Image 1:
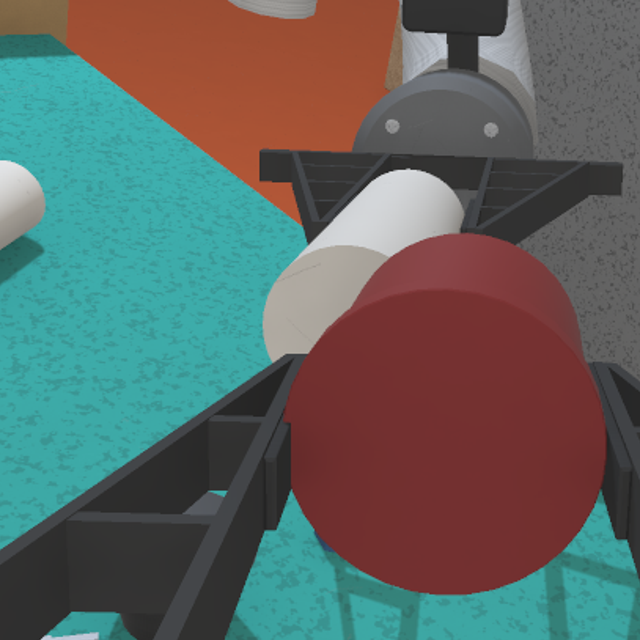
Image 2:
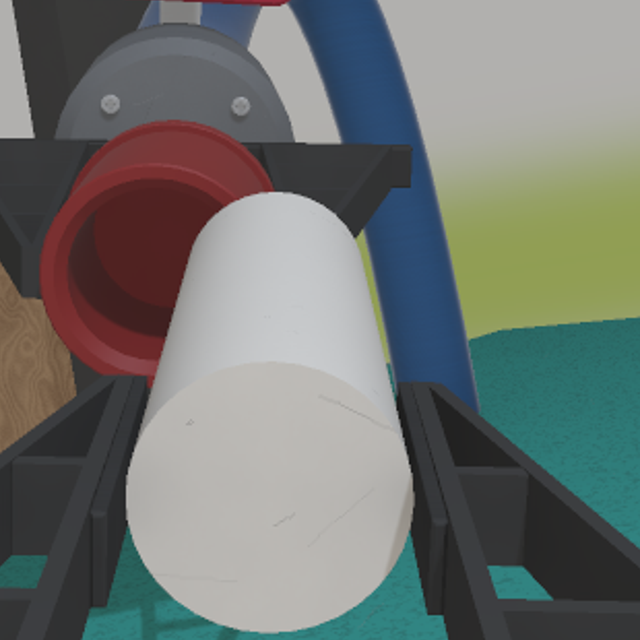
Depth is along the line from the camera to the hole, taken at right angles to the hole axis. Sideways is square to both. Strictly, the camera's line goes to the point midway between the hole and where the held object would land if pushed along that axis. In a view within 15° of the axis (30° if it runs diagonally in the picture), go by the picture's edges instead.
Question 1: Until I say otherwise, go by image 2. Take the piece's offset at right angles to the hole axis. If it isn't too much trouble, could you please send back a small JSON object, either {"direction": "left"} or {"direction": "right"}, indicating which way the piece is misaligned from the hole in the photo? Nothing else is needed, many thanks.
{"direction": "right"}
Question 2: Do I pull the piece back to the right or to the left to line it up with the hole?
left
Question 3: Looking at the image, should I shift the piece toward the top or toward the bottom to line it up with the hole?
Shift it toward the bottom of the image.
